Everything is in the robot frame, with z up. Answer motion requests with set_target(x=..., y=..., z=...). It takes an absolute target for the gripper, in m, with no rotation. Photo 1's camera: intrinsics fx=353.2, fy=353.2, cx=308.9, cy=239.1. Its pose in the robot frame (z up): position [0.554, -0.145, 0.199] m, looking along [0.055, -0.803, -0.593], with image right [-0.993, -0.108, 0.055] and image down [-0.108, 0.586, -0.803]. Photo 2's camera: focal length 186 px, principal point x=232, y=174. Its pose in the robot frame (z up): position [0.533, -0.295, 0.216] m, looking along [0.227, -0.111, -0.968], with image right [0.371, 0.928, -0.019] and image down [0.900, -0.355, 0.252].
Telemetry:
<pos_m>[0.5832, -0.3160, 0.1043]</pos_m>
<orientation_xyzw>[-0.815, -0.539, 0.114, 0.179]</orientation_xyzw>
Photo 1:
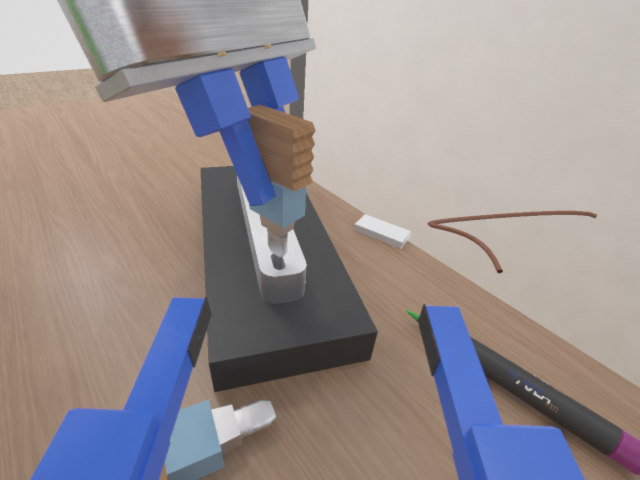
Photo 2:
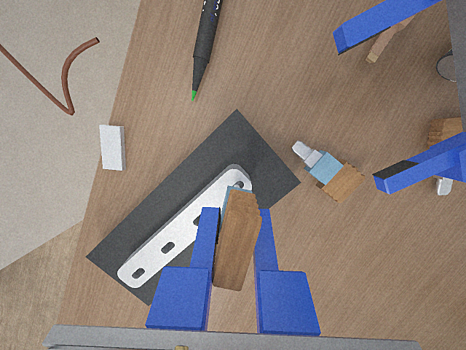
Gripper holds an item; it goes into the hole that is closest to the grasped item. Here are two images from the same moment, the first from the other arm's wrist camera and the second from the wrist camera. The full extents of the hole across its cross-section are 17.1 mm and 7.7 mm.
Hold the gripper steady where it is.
set_target(x=0.5832, y=-0.3160, z=0.1043)
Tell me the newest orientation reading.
[-0.815, -0.539, 0.114, 0.179]
